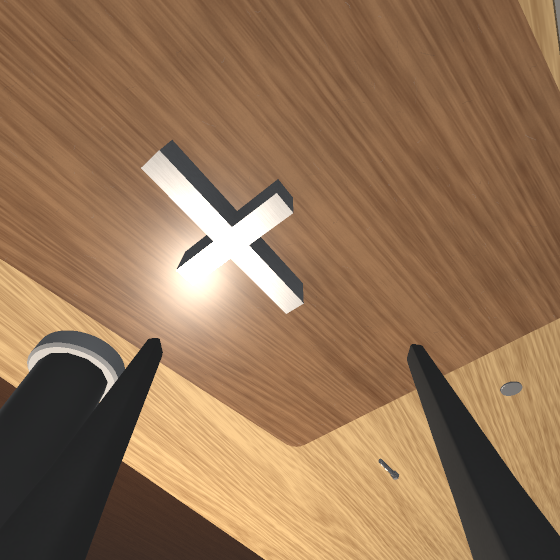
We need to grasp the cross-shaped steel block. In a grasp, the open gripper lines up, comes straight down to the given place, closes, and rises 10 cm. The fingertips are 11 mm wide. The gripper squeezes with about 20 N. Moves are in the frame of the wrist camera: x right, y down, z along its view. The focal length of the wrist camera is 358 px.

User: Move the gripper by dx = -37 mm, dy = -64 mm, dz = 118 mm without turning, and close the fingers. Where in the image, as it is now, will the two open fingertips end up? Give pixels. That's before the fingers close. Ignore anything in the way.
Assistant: (163, 234) and (304, 237)

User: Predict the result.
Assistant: It's held firmly, and lifts cleanly.

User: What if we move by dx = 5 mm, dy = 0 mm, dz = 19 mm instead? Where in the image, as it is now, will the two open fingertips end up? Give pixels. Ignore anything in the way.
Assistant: (183, 338) and (404, 344)

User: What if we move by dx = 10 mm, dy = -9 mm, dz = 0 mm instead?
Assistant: (183, 325) and (430, 330)
